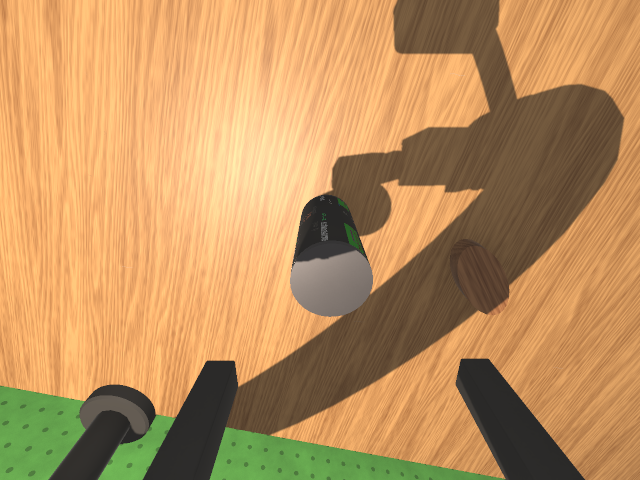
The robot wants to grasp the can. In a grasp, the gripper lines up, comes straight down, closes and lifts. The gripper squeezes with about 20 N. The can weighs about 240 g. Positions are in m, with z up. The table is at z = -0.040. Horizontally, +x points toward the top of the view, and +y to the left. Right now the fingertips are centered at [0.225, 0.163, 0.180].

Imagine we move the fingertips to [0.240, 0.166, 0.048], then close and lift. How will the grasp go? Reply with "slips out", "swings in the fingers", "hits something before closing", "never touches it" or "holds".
slips out

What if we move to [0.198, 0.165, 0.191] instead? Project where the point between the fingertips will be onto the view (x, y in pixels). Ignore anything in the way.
[340, 456]

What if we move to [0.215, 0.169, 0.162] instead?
[328, 360]

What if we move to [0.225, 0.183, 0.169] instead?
[291, 351]

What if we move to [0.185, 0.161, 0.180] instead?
[347, 450]
